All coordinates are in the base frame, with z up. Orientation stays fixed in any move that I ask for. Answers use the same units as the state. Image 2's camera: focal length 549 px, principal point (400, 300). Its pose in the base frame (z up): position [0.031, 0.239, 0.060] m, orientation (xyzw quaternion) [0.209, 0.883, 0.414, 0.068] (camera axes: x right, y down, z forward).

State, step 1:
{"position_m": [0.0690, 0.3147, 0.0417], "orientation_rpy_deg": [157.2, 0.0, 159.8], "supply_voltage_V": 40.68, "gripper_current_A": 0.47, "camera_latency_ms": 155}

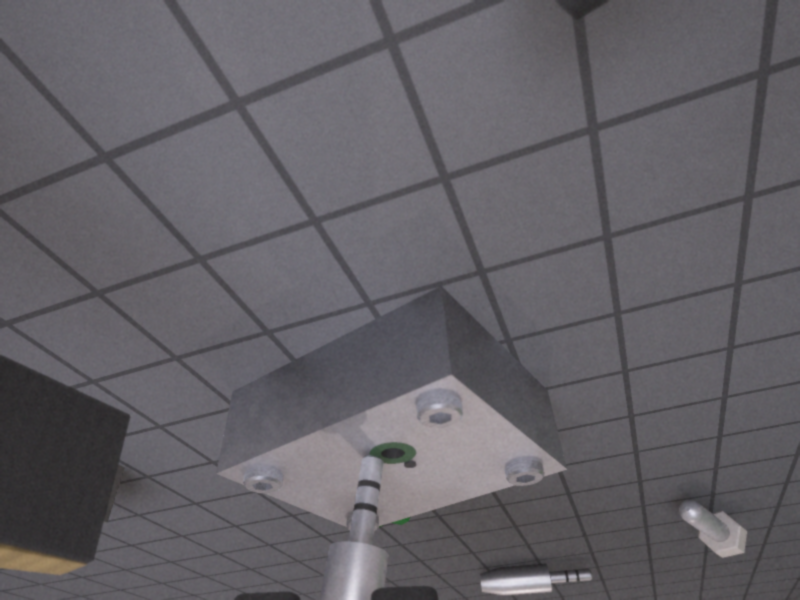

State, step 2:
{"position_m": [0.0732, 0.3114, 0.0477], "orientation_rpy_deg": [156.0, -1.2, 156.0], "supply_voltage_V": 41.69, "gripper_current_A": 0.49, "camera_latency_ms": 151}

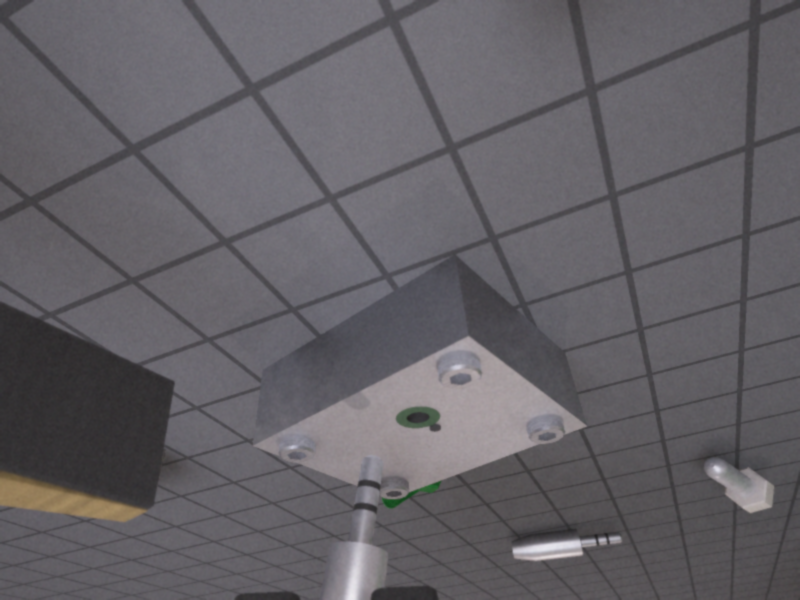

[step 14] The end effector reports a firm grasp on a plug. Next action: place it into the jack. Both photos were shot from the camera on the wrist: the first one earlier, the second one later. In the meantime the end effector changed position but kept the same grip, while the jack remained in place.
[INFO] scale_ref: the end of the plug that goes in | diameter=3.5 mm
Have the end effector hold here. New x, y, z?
[0.0732, 0.3114, 0.0477]
